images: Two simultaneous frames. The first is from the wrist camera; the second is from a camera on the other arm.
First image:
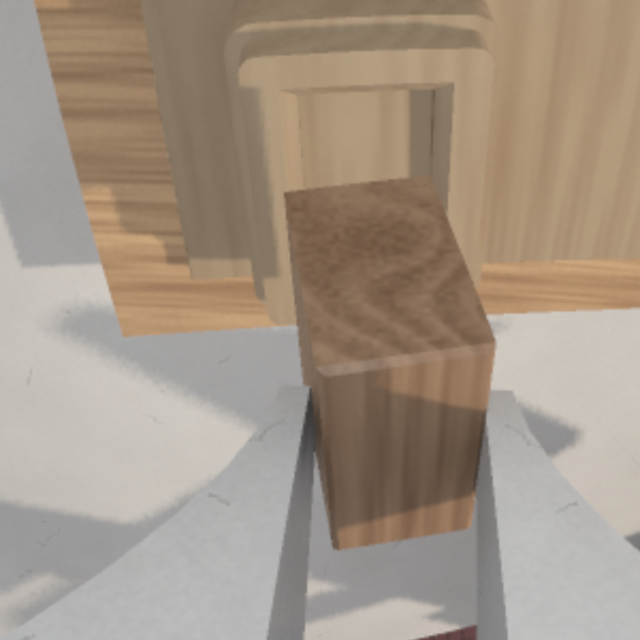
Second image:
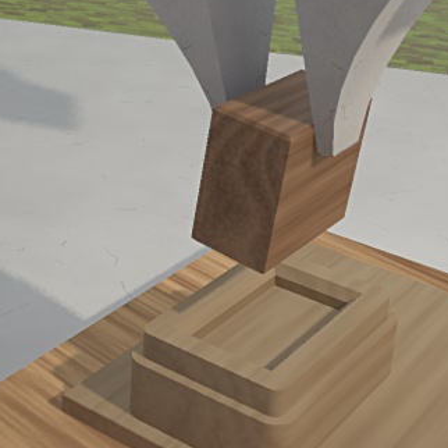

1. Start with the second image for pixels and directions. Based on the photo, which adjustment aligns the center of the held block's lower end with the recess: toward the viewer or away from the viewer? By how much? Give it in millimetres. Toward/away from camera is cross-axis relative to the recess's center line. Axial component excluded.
Toward, 1.1 mm
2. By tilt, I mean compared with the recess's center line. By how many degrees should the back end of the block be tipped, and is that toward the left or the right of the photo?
6°, toward the left.
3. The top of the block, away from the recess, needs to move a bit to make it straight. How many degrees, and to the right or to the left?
6° to the left
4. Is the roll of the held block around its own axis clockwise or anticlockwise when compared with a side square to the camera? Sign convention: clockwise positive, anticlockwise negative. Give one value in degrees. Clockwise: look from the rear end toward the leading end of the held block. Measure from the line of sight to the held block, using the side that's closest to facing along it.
26
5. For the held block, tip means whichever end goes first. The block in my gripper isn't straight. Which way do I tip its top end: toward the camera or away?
Away from the camera.
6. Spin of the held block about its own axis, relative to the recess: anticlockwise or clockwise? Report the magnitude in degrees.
0°
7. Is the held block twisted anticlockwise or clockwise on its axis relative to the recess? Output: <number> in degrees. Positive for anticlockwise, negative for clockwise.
0
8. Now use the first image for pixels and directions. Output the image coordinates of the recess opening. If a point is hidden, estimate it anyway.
[368, 200]
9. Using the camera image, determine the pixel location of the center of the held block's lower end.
[359, 282]
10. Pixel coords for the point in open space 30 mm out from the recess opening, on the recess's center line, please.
[387, 369]
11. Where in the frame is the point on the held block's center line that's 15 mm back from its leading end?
[383, 376]
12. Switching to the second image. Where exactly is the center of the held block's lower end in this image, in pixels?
[269, 230]
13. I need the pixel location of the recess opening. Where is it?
[272, 310]
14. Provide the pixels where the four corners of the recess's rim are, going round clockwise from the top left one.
[189, 327], [276, 266], [349, 294], [267, 361]
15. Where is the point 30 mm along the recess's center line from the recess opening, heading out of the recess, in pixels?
[285, 164]
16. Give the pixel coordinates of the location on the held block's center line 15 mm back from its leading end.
[284, 158]
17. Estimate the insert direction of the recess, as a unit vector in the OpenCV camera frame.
[-0.05, 0.94, 0.35]
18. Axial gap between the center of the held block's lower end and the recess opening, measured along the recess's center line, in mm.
16.2 mm
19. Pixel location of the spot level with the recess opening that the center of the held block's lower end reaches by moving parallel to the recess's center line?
[263, 306]
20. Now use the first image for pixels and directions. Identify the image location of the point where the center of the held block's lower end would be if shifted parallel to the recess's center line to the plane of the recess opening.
[352, 200]
